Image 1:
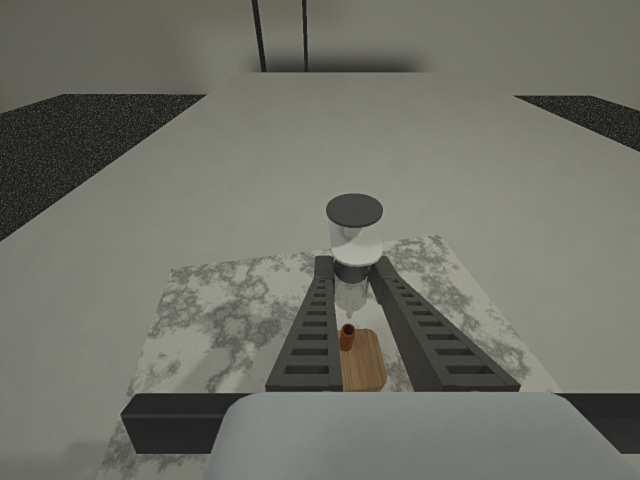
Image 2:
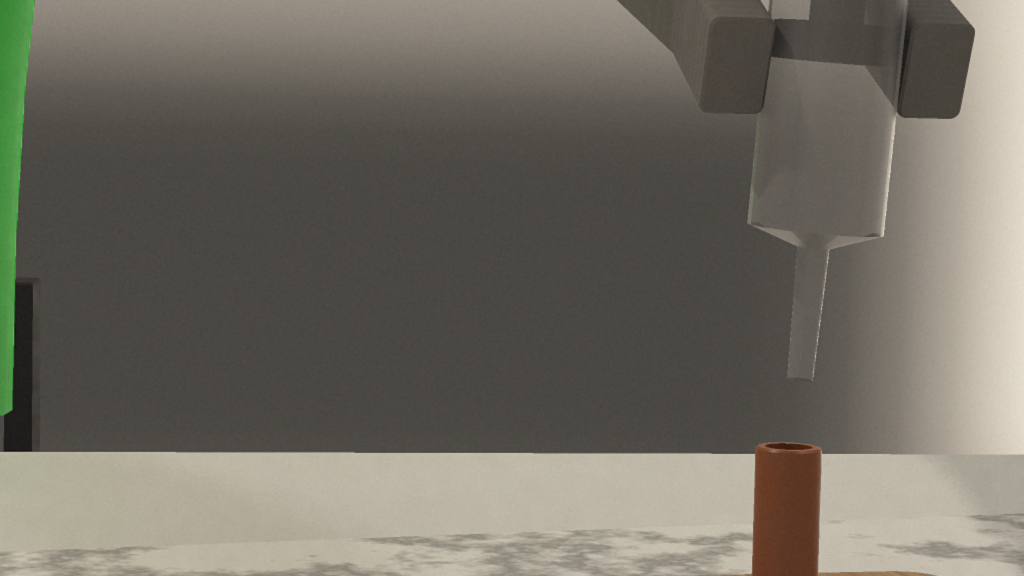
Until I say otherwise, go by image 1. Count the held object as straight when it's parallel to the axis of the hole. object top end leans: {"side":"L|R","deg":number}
{"side":"L","deg":3.9}
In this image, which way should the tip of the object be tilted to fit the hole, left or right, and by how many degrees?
Left, 3.9 degrees
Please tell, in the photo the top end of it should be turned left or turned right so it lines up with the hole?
right
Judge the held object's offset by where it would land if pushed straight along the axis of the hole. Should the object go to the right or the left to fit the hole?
It should go to the right.
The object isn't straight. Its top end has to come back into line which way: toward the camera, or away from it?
toward
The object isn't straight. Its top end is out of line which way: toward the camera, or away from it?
away
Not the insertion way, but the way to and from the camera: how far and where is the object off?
4.8 mm too far from the camera
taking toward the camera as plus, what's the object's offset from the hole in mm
-4.8 mm
